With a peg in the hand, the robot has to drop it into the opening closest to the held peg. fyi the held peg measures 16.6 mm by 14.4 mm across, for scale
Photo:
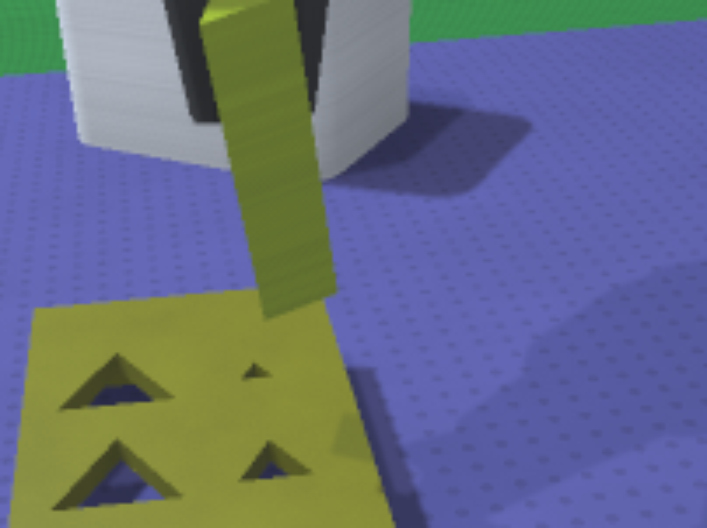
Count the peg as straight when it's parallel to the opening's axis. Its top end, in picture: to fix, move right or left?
right

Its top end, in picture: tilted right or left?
left

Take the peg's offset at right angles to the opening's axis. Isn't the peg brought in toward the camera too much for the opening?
No

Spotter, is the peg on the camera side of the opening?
No

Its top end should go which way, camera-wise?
Away from the camera.

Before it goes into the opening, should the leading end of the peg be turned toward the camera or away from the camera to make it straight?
toward

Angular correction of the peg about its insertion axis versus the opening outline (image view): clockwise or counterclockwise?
clockwise

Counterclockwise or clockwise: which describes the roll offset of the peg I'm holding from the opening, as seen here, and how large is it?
Counterclockwise, 14°.
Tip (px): [293, 295]
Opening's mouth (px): [274, 464]
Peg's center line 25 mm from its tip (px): [272, 189]
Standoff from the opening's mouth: 37 mm
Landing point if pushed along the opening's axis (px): [298, 440]
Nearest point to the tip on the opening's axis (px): [265, 317]
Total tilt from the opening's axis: 11 deg
